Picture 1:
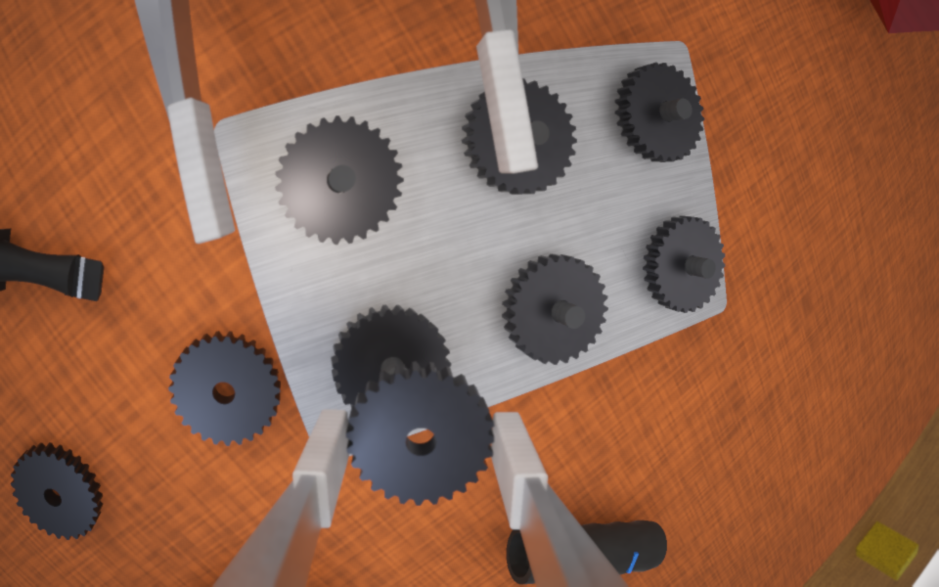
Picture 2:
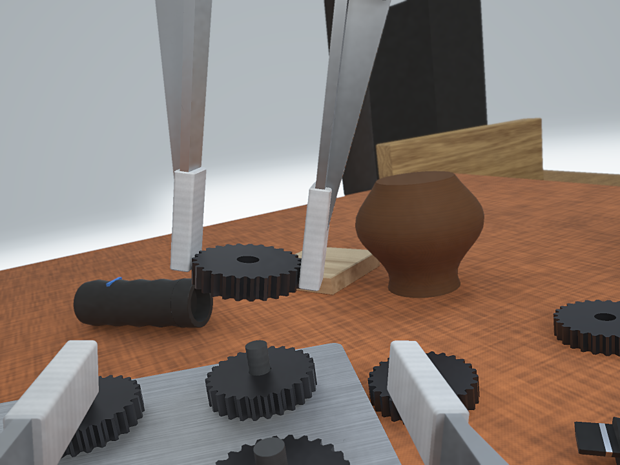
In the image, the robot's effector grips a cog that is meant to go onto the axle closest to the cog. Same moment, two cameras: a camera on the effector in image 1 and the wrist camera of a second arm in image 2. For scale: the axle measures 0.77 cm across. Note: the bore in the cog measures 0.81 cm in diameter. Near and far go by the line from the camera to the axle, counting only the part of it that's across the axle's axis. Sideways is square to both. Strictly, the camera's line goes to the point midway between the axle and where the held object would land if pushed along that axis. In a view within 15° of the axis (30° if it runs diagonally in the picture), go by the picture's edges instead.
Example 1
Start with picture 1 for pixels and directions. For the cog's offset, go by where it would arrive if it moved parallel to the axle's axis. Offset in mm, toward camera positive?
-8 mm
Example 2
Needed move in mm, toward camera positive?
8 mm
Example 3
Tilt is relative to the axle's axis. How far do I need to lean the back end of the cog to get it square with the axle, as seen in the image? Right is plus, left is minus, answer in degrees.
9.5°
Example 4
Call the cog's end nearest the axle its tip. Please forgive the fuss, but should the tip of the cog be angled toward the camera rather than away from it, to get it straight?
Yes
